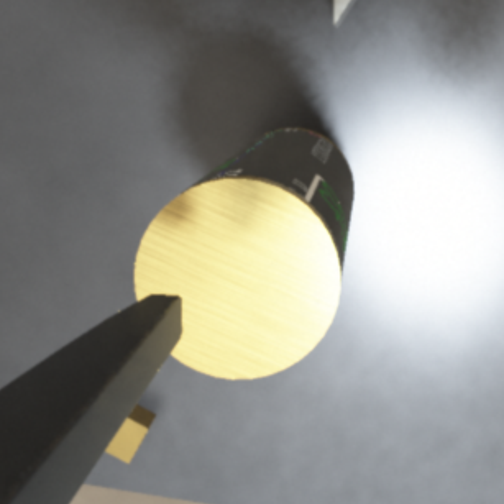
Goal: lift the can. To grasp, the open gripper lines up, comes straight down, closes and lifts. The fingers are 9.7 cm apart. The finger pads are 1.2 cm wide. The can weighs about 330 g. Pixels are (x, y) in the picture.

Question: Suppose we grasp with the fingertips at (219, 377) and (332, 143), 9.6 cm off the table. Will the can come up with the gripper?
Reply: Yes
